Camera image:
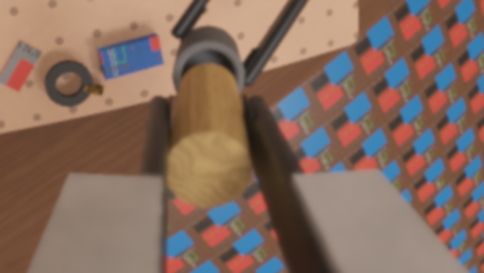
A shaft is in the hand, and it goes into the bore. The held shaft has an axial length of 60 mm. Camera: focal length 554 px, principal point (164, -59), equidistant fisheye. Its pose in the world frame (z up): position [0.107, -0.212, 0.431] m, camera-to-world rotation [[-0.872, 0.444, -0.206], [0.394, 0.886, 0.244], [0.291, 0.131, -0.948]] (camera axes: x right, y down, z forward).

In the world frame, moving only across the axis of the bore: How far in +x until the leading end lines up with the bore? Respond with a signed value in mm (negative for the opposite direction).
-1
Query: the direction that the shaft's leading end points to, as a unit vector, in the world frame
[-0.28, 0.26, -0.93]
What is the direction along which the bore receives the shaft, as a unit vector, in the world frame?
[-0.28, 0.26, -0.93]
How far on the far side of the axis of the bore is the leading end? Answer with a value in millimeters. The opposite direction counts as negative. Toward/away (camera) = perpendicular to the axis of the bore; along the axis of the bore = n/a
2
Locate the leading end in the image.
(208, 91)
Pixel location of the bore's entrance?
(208, 76)
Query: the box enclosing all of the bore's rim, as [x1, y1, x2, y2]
[180, 50, 235, 102]
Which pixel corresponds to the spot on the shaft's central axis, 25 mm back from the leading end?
(208, 117)
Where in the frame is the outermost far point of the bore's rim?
(208, 103)
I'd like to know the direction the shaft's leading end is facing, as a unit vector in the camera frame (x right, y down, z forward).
[0.07, -0.02, 1.00]
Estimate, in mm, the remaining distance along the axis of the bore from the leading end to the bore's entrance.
Unclear from nearly end-on: roughly 0 to 19 mm. A side view would help.
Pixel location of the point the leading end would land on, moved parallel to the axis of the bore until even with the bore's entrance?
(208, 83)
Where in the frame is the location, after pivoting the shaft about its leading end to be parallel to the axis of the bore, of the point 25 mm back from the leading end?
(208, 117)
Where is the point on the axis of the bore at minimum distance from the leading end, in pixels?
(208, 84)
